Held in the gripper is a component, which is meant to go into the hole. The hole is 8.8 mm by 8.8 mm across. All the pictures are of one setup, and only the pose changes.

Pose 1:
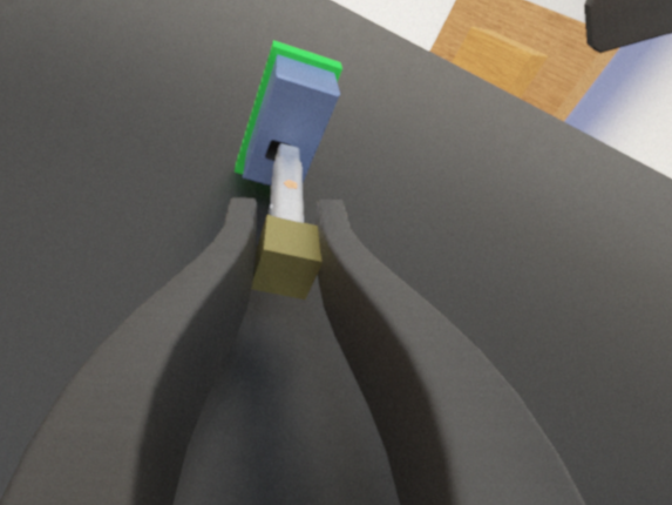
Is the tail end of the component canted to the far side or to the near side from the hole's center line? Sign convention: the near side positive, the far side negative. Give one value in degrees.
-2
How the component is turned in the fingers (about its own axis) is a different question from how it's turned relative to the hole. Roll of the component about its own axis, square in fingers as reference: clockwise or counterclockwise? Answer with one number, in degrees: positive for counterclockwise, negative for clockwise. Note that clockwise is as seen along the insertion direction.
-15
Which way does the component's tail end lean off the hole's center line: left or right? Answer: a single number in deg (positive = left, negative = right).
1
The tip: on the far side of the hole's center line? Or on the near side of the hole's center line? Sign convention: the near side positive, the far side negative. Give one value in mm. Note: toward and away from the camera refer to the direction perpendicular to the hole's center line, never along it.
0
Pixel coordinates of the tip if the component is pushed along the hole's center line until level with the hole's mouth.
(287, 151)

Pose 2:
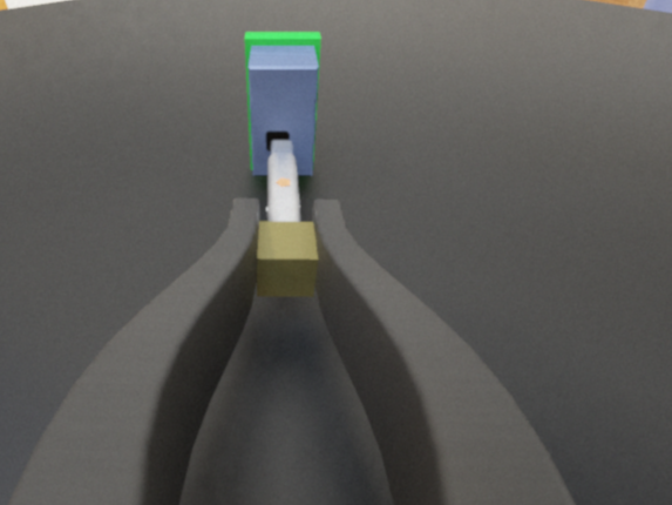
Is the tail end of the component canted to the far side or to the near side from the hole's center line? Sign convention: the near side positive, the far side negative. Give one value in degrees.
-3
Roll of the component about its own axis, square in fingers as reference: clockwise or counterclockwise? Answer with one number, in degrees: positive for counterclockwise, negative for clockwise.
-2
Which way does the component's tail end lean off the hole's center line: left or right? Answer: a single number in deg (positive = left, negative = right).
-1
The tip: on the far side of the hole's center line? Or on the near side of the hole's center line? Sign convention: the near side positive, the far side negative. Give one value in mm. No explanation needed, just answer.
-2
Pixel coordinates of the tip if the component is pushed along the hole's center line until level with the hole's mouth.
(281, 145)

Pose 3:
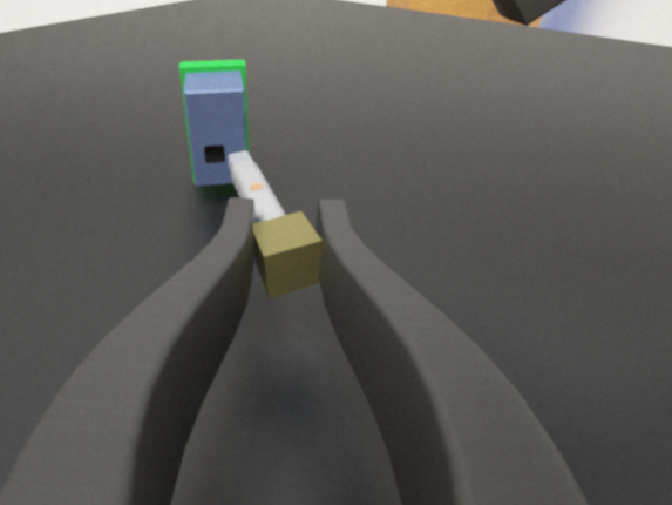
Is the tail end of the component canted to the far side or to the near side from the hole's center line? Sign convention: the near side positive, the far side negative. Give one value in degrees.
0
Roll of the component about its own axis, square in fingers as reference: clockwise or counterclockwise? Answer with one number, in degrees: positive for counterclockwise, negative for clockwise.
5
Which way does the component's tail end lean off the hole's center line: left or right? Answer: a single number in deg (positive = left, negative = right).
-10
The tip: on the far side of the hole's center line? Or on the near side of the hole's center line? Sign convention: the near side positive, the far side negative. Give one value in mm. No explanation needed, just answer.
9
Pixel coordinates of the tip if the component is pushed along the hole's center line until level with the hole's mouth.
(235, 133)

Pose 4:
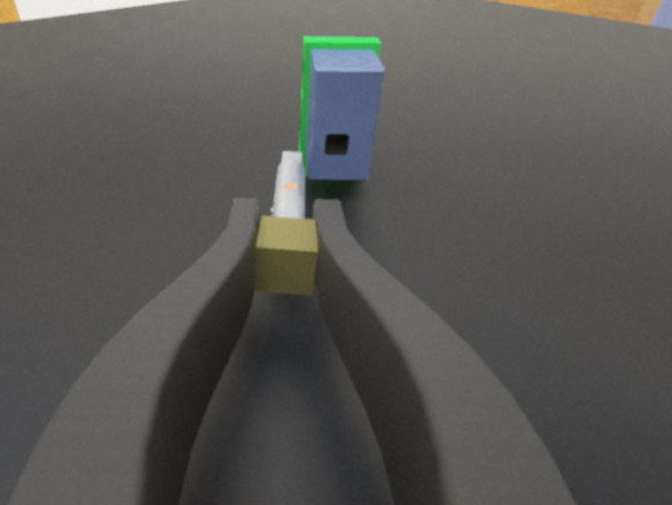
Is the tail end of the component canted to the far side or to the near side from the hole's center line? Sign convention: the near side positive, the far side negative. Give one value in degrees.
2
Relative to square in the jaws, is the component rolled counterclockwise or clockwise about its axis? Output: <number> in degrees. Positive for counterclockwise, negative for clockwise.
-2
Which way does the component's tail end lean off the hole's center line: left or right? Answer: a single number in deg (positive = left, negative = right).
2
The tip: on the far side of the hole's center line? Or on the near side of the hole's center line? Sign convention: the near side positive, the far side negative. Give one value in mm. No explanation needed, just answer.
-4
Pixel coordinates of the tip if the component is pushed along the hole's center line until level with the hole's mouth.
(292, 159)
